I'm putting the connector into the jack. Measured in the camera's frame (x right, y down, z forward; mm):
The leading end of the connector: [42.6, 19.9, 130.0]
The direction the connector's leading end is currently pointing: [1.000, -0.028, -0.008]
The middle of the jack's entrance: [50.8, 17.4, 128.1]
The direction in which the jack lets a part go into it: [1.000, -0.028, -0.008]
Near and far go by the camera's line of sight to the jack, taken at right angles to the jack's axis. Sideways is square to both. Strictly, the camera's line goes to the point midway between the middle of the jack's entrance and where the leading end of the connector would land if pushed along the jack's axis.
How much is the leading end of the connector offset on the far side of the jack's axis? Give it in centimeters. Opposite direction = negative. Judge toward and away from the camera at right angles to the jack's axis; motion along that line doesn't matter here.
0.22
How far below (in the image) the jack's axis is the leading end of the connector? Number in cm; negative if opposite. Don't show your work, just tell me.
0.20
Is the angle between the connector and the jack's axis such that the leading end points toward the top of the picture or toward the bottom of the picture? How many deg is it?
0°
